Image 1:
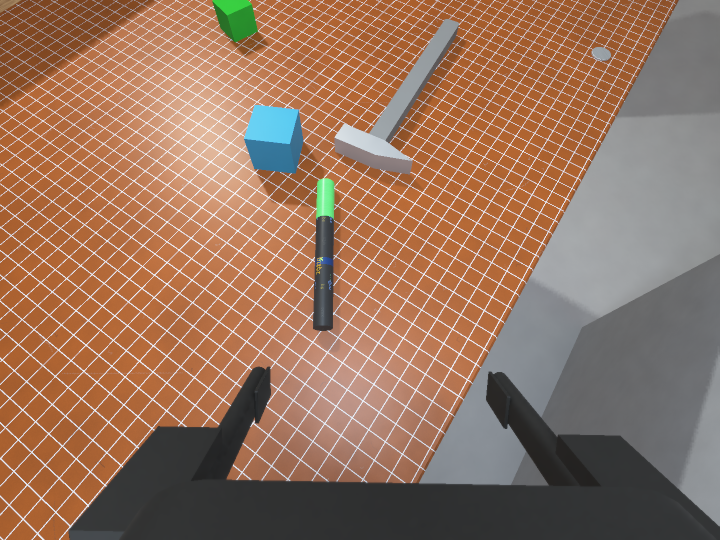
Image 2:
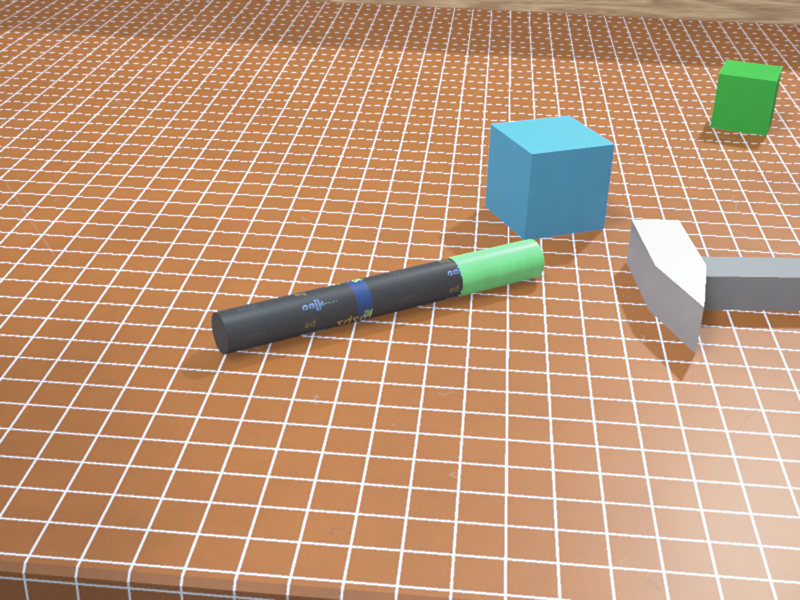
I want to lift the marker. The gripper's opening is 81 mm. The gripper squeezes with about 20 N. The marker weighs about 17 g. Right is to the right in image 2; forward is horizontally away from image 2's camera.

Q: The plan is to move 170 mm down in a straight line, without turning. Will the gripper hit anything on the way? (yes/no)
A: yes
